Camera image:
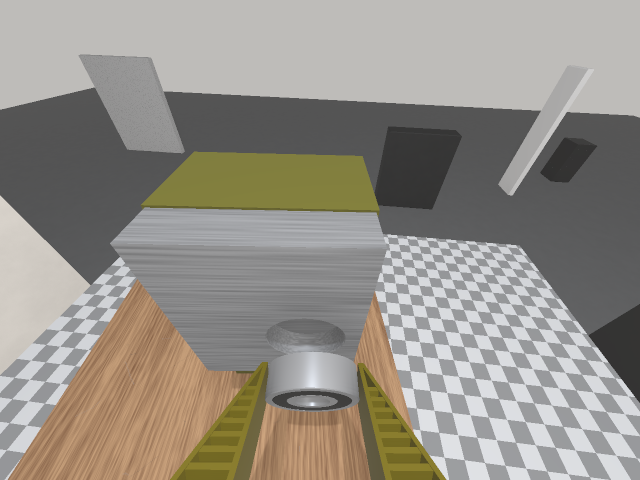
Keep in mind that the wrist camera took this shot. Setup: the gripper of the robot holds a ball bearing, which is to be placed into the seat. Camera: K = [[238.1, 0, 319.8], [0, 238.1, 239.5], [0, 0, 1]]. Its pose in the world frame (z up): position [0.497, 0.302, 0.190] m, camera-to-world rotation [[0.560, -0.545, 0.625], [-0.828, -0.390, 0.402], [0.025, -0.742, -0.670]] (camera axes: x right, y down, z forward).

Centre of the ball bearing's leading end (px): (313, 368)
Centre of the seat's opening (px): (305, 339)
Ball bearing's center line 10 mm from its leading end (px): (312, 396)
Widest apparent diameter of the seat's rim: 78 px
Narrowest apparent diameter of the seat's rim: 36 px
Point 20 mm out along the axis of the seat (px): (303, 387)
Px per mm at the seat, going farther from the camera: 1.0
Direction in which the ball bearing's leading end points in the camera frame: [0.00, -0.70, 0.72]
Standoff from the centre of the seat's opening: 0.0136 m
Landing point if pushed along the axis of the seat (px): (313, 336)
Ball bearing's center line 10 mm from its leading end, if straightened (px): (312, 396)
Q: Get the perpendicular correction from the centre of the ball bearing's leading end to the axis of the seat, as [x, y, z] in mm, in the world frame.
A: [-2.1, 3.1, -2.8]
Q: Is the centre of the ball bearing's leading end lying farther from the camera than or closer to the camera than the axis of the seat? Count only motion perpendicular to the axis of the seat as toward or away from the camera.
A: Closer
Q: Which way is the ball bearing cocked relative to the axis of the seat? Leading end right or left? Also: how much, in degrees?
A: 0 degrees
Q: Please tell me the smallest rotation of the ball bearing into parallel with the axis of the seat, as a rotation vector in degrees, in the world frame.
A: [-1, 2, 0]
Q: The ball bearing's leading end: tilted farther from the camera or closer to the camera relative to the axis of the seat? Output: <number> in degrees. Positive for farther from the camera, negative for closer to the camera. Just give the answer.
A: -2
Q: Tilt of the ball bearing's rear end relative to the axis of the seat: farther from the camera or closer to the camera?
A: Farther
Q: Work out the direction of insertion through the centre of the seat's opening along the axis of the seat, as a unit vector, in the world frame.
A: [0.83, 0.56, 0.00]
